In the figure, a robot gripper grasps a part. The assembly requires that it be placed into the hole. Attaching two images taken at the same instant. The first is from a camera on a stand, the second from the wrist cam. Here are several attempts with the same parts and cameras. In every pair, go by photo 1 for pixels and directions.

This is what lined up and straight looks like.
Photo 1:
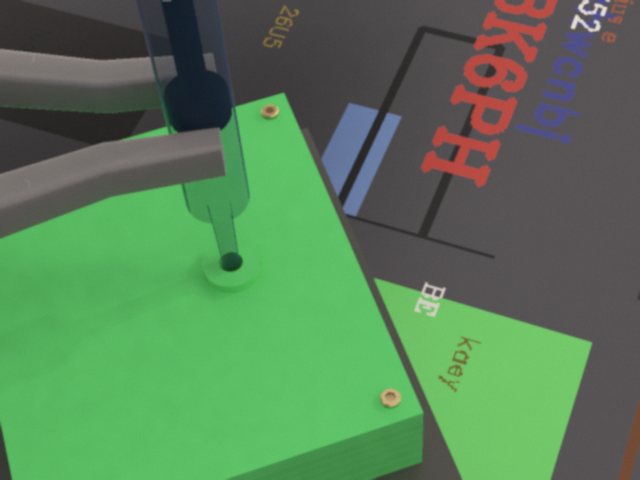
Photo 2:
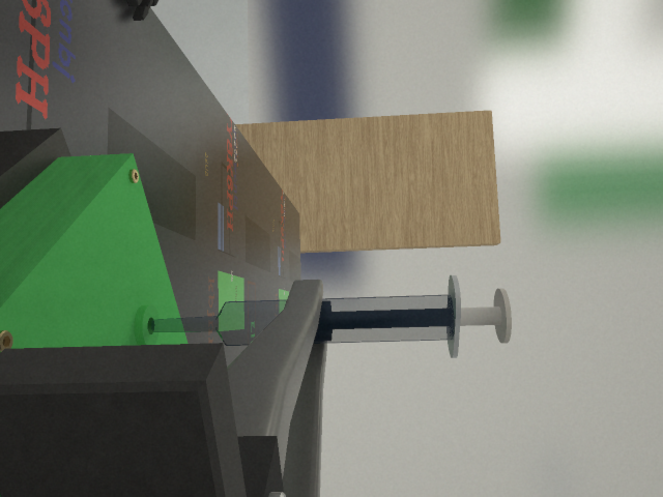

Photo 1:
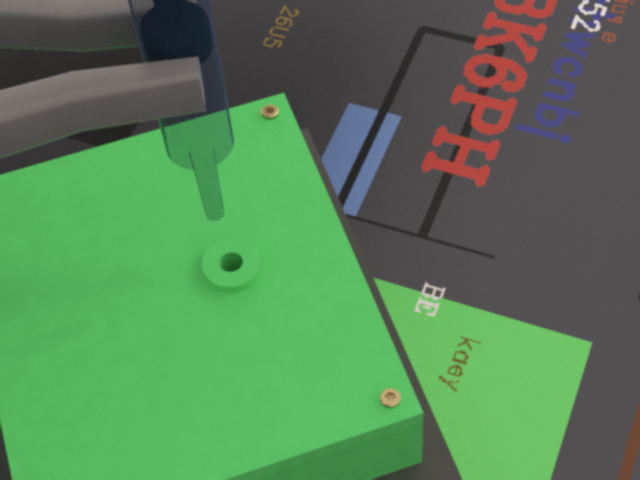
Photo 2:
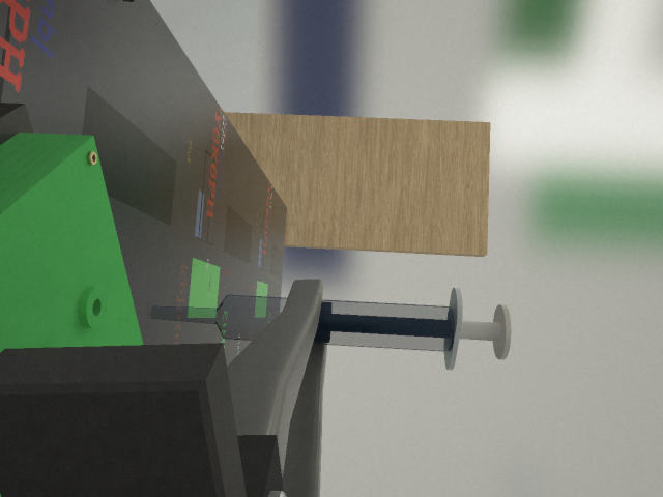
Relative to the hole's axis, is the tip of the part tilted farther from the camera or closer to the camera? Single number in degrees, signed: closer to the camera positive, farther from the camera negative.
0

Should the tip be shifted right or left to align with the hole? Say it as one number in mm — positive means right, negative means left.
1

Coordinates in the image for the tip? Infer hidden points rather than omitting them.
(215, 213)
